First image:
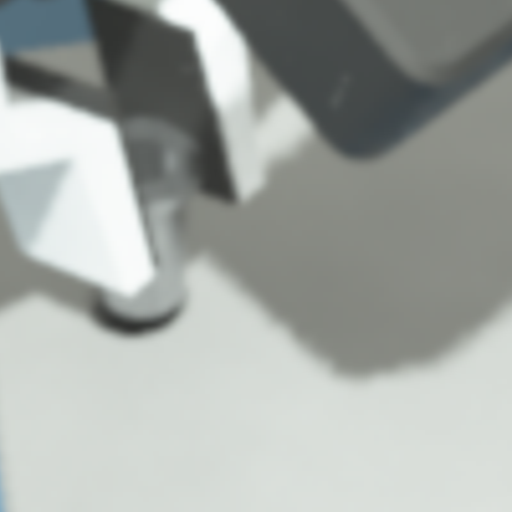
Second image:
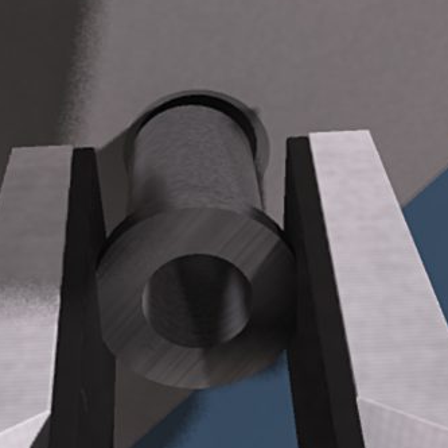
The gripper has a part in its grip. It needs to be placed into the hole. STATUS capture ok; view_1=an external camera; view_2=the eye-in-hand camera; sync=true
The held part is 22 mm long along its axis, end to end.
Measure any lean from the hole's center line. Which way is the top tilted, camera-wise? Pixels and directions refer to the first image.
Toward the camera.
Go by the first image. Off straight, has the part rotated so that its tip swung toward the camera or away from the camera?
Away from the camera
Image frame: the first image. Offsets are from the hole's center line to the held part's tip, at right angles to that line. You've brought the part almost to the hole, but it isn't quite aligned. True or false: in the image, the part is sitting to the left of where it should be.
False
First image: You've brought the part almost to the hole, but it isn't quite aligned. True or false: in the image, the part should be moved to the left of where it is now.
True
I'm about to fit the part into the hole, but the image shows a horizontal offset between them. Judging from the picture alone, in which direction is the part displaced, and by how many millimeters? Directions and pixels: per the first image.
Right, 1 mm.
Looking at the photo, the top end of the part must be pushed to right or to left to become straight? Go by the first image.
left
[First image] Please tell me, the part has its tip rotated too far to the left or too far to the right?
Too far to the left.
